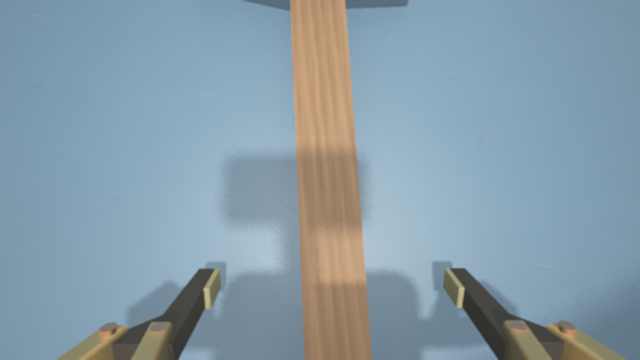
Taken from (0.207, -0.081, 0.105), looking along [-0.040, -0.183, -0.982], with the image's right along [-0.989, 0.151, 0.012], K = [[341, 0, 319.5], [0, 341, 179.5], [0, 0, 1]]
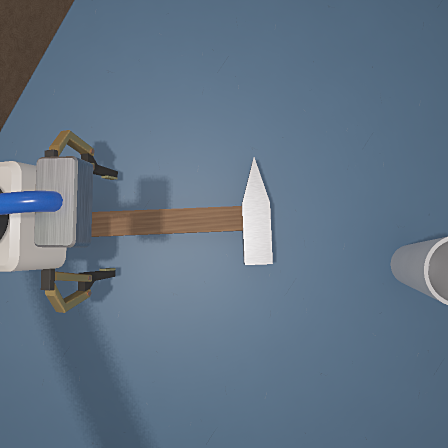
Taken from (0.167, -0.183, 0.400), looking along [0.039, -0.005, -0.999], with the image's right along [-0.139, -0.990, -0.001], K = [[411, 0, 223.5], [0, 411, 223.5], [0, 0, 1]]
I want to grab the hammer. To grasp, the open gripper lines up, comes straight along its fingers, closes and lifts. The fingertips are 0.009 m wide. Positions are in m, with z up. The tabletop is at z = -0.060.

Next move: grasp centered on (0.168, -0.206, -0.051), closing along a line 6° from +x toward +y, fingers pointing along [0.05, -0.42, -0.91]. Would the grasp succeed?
Yes
